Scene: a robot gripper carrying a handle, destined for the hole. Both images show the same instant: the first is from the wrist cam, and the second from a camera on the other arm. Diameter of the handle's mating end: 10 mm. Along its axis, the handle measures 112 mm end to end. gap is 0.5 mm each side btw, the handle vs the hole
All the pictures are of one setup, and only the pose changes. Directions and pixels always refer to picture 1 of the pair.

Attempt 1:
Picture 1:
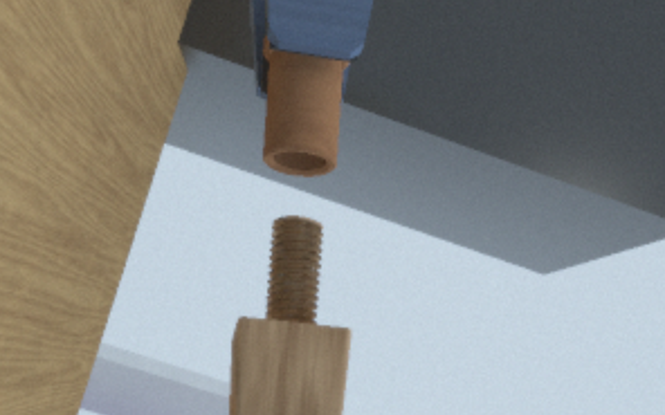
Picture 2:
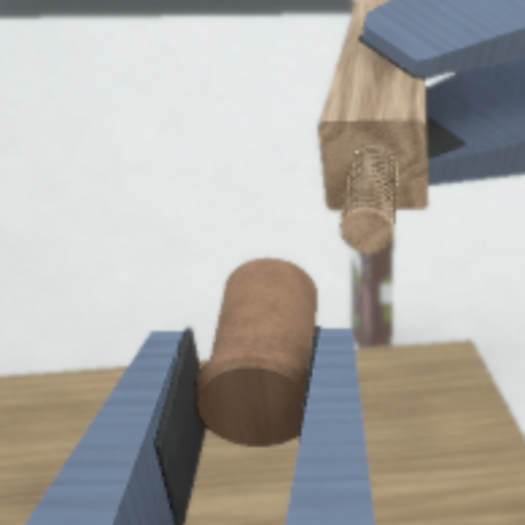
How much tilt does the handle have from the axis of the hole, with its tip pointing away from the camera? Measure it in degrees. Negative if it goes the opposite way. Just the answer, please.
2
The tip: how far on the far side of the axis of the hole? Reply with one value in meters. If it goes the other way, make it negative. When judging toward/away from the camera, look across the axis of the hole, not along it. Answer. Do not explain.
-0.0151
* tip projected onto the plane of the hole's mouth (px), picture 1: [304, 134]

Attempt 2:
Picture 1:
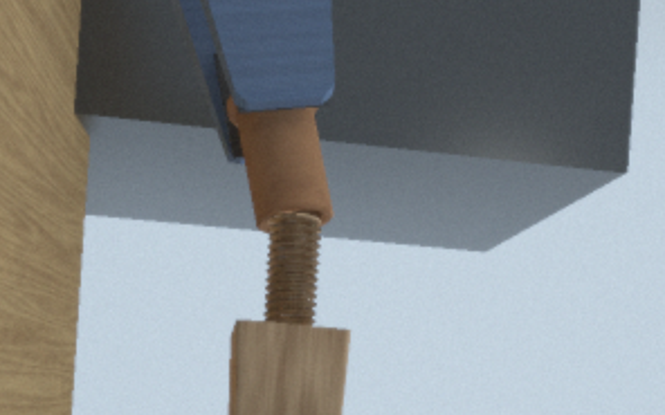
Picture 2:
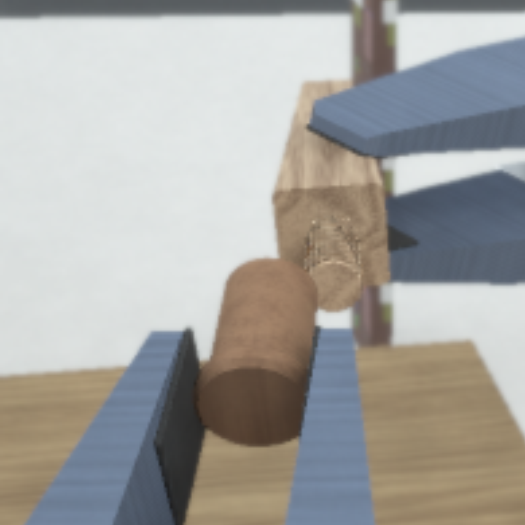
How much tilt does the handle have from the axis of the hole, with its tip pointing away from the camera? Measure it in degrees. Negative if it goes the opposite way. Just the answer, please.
-2
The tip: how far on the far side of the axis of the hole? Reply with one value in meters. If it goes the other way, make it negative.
-0.0101
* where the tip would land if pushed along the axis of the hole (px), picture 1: [292, 204]

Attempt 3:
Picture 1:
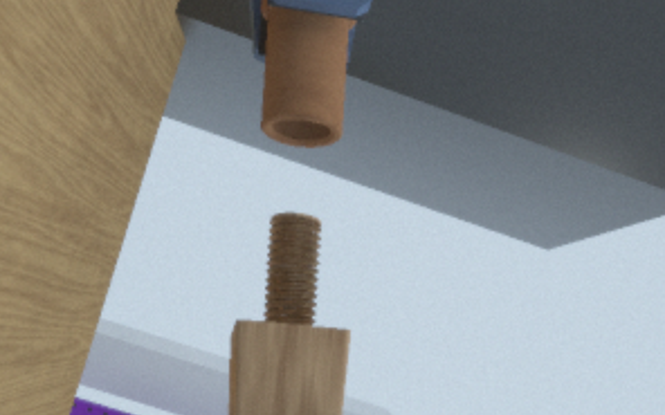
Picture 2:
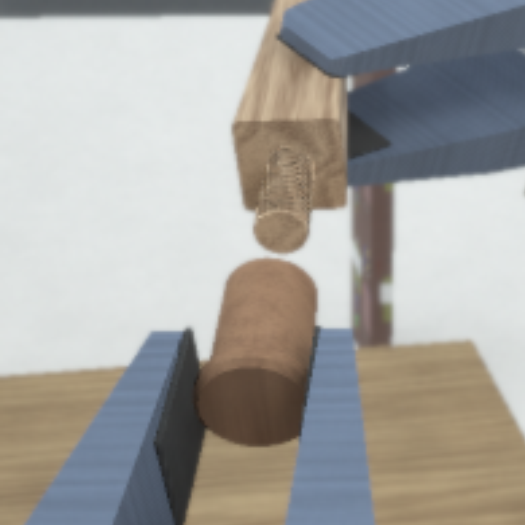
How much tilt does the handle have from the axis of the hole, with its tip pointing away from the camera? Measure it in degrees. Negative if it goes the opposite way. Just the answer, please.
0
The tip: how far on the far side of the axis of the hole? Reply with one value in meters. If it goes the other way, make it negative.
0.0000
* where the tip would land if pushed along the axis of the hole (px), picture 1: [301, 133]

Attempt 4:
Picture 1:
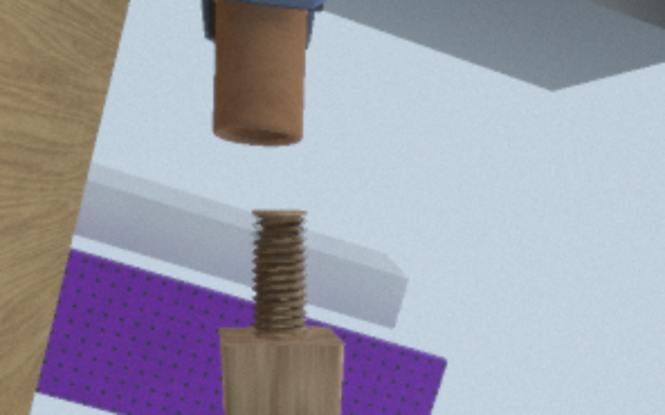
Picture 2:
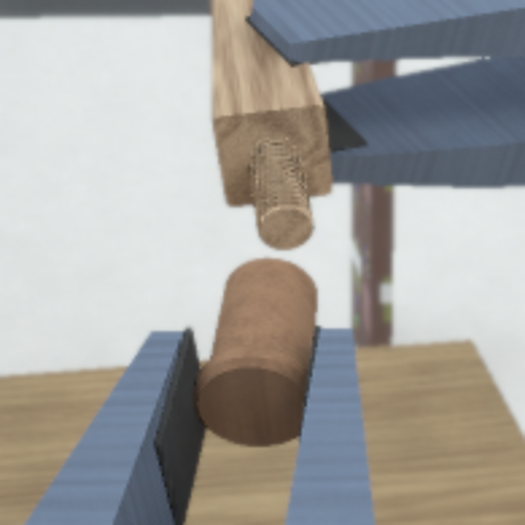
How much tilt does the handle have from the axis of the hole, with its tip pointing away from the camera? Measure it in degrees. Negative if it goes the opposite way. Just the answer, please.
-10
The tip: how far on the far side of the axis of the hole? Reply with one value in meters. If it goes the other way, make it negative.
-0.0014
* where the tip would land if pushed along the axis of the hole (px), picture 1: [282, 137]
